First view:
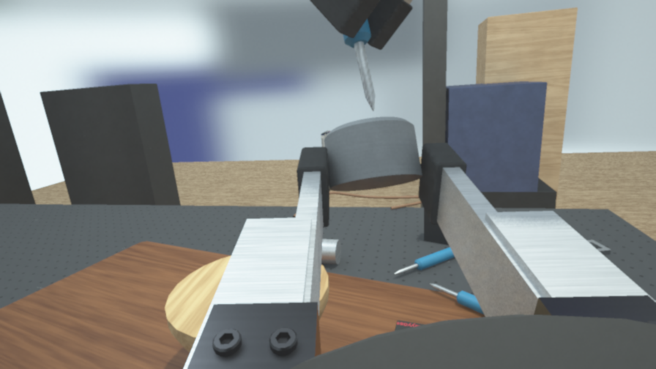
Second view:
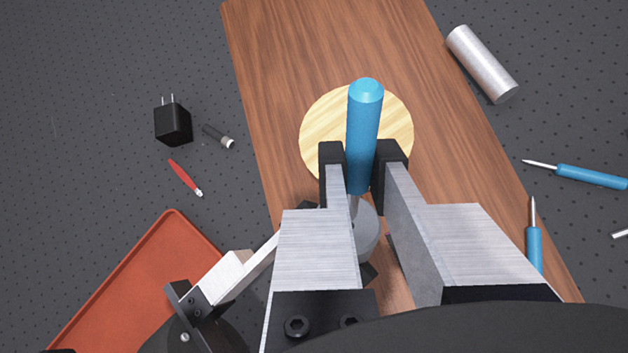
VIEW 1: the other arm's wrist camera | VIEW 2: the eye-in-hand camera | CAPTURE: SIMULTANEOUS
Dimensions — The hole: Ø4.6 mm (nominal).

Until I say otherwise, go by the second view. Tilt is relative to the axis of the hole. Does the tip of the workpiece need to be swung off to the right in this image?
No.
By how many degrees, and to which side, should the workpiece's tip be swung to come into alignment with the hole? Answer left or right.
6 degrees, left
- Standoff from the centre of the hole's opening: 7.2 mm
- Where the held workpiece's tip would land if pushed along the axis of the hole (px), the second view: (350, 226)
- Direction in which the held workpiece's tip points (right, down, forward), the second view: [0.04, 0.59, 0.81]
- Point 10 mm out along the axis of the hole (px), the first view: (369, 105)
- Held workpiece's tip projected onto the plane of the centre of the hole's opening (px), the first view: (376, 128)
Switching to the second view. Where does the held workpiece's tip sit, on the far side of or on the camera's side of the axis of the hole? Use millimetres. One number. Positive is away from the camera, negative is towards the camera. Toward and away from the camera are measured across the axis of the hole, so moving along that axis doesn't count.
-1.1
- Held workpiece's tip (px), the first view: (373, 110)
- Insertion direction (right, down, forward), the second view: [-0.06, 0.57, 0.82]
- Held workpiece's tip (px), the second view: (352, 220)
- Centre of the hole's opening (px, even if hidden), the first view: (373, 129)
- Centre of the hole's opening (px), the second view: (350, 224)
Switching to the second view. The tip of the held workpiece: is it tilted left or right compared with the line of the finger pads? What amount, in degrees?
0 degrees
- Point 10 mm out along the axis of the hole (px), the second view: (353, 214)
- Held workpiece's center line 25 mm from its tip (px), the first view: (359, 49)
